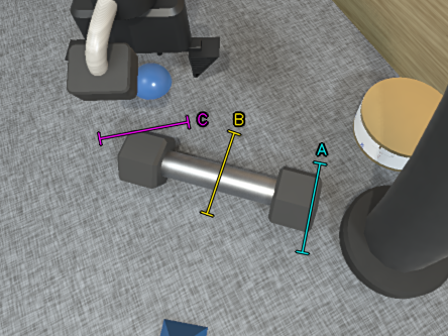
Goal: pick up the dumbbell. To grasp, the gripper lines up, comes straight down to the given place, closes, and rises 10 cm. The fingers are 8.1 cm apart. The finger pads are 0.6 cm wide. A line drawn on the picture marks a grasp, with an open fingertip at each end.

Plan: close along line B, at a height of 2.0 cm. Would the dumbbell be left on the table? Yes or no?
No
